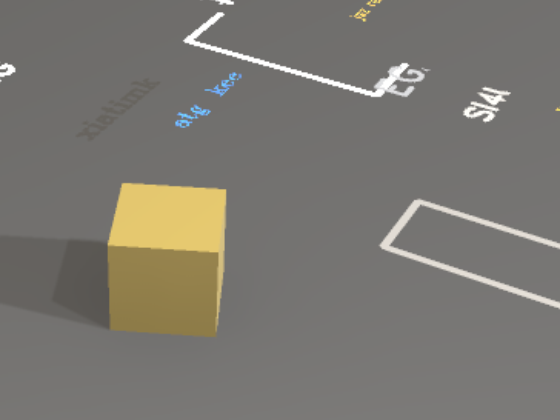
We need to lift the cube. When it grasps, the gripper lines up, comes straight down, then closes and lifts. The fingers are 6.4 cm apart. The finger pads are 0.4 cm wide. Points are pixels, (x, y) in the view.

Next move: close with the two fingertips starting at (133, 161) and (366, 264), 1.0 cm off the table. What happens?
The fingers miss it, and close on air.
